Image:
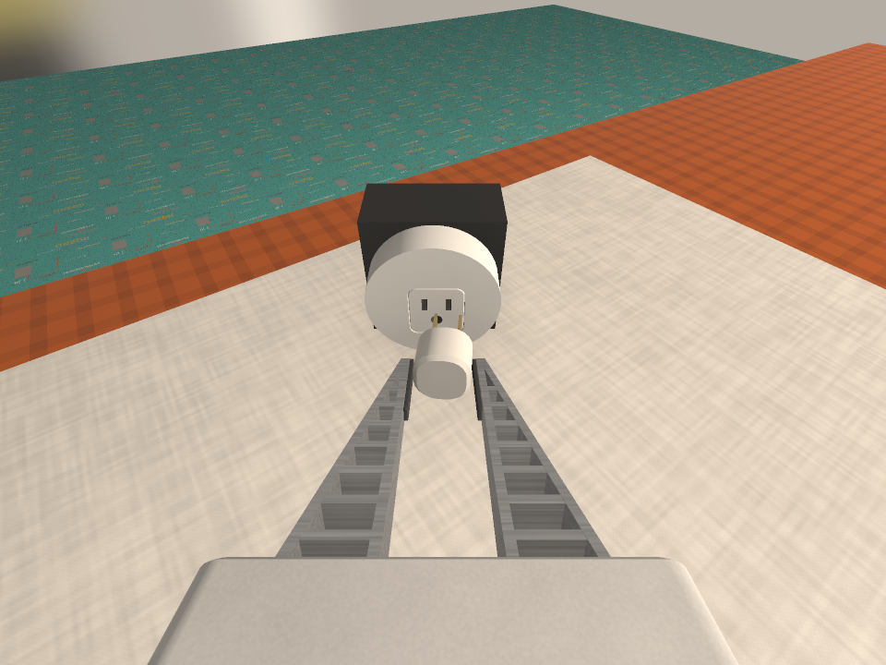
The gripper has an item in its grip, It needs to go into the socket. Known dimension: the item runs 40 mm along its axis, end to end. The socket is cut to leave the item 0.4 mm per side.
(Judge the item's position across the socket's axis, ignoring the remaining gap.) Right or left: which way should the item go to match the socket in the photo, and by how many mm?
Left, 6.2 mm

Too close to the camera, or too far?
Too far.

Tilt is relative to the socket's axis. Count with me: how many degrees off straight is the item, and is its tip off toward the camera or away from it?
4.1 degrees, away from the camera.

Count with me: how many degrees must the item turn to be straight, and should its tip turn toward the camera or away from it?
4.1 degrees, toward the camera.

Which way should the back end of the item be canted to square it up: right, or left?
It should be canted right.

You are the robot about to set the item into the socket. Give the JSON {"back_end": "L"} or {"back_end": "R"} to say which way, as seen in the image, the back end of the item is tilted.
{"back_end": "L"}

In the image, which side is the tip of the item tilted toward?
Right
